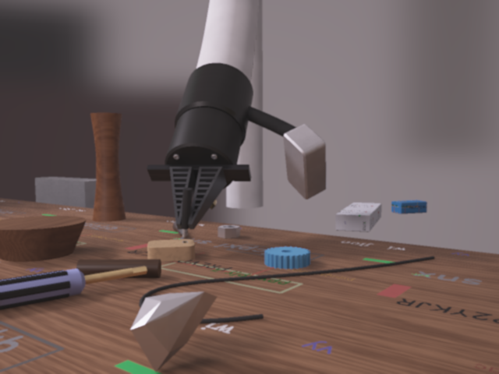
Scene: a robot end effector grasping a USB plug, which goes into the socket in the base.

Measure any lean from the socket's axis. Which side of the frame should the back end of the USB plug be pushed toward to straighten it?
Left
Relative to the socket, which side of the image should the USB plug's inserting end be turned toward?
Right
